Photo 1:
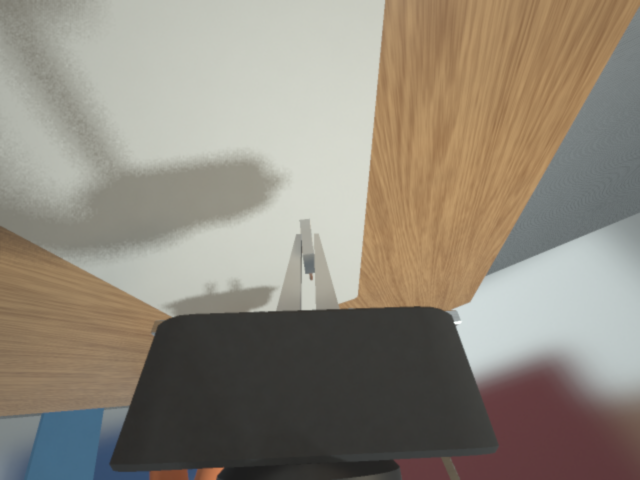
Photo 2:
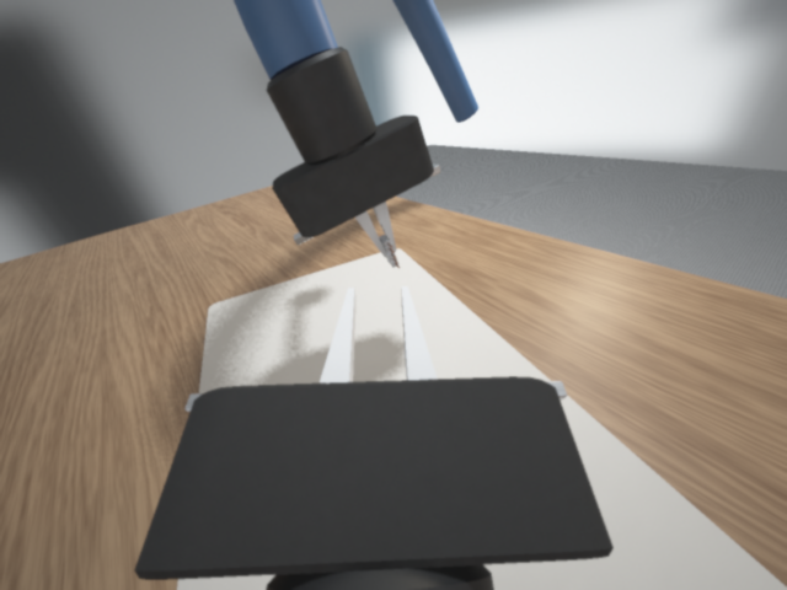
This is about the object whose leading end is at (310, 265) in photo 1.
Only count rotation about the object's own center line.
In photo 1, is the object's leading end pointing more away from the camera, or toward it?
away
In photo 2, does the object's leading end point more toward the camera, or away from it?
toward
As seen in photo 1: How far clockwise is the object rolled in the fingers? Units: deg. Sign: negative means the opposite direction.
-4
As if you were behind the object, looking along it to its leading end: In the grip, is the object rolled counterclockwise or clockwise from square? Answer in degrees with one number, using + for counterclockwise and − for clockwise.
4
